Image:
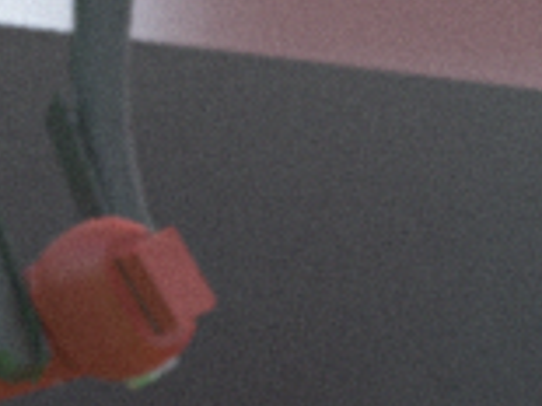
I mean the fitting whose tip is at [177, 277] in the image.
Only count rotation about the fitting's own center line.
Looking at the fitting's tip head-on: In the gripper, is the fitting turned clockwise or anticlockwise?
anticlockwise
